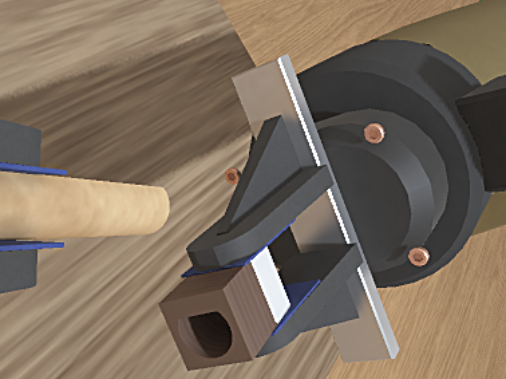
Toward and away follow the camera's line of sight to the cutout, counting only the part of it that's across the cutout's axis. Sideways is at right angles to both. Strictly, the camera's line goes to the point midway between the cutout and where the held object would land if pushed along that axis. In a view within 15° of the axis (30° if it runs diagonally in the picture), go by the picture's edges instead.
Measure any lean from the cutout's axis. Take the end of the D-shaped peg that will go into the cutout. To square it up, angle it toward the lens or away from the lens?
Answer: Toward the lens

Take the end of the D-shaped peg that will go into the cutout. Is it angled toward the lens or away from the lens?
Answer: Away from the lens

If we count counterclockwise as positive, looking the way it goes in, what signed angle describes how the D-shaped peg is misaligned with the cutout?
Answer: -9°

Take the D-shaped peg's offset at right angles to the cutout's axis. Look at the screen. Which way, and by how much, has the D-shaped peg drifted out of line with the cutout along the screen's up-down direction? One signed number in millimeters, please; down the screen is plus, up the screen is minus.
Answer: -25.1 mm

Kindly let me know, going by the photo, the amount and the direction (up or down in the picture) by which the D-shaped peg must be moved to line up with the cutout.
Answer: Down, 25.1 mm

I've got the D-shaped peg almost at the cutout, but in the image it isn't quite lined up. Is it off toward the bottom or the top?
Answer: top

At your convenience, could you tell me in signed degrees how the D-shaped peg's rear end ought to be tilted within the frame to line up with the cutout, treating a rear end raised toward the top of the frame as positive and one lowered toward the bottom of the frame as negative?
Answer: -14°
